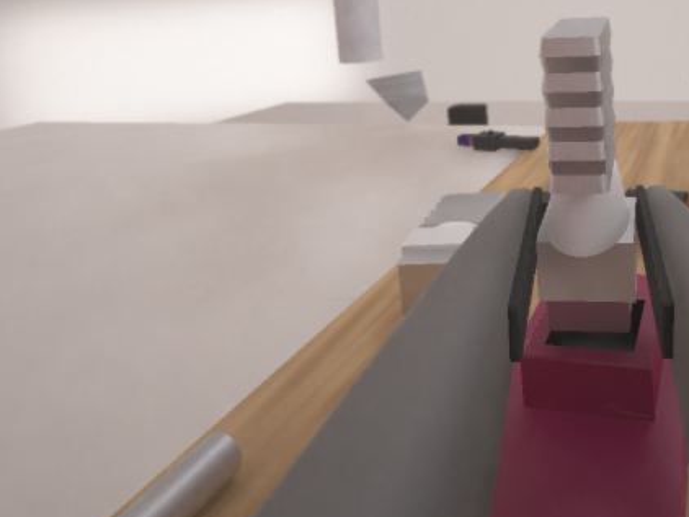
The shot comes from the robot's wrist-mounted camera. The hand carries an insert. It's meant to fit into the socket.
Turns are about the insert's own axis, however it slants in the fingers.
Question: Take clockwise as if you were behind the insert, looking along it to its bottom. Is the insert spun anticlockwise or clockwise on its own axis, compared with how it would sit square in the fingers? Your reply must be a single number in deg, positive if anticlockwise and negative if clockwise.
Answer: -6
